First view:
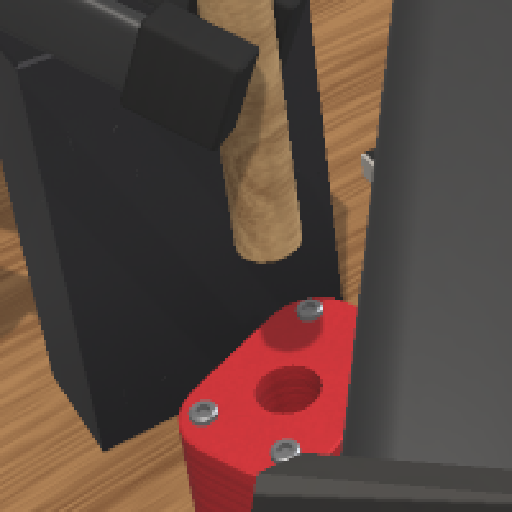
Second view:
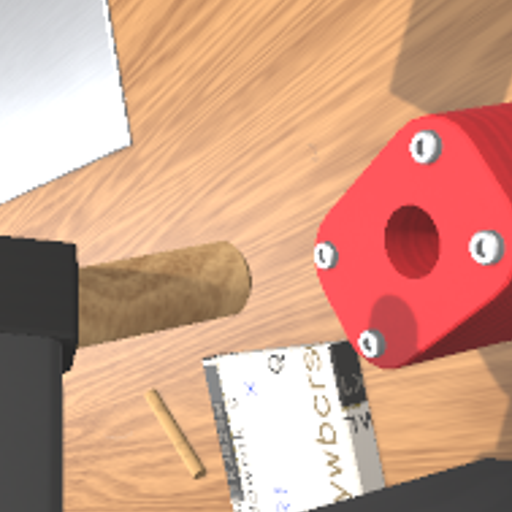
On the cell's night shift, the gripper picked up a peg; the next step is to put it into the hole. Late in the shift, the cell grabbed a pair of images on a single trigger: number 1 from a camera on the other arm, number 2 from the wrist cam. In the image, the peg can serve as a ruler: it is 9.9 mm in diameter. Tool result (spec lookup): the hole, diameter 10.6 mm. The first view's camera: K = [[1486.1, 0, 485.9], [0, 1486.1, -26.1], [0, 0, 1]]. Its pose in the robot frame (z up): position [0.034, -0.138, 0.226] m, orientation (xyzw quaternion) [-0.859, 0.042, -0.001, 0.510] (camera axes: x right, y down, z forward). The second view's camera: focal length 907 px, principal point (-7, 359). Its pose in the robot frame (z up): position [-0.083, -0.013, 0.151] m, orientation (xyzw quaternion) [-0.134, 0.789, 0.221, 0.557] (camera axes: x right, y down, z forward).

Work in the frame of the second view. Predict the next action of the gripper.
It's lined up and straight, so guide it straight in.

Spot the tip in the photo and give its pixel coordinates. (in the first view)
(269, 246)

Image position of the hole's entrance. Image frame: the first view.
(288, 389)

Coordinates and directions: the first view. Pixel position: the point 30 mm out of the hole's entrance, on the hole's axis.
(267, 238)

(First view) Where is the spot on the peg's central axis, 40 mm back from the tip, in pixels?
(236, 13)

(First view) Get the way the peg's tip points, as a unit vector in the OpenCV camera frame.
[0.04, 0.88, 0.48]

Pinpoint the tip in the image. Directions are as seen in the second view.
(234, 276)

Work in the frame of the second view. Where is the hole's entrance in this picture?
(411, 242)

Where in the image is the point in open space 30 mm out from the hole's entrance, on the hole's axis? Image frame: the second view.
(226, 279)

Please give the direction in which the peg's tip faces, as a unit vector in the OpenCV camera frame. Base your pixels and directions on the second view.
[0.94, -0.20, 0.28]

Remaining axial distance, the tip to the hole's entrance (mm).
28.7 mm

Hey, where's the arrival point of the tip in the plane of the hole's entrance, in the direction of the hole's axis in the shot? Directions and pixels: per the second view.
(410, 241)

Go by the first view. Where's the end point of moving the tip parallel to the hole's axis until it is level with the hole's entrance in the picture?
(289, 389)
